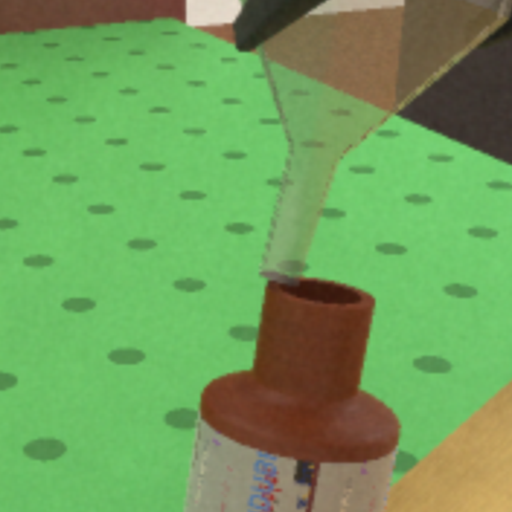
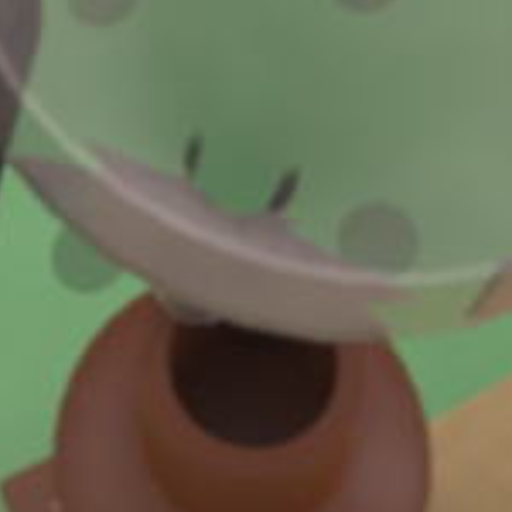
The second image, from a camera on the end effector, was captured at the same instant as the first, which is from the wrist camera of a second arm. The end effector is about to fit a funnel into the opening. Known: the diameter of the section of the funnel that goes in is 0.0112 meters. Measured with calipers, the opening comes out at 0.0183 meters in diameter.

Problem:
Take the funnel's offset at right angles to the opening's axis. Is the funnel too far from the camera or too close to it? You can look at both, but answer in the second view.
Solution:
Too far from the camera, by 7 mm.
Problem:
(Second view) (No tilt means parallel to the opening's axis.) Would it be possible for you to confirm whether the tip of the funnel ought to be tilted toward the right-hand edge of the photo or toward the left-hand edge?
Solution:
It ought to be tilted toward the right-hand edge.
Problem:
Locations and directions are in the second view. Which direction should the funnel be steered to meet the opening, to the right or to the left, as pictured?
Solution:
It should be steered to the right.
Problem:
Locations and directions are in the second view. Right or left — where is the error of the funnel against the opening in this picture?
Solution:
Left
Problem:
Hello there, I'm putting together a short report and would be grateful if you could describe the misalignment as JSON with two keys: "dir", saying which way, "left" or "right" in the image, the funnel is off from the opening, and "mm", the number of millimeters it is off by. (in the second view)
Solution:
{"dir": "left", "mm": 7}
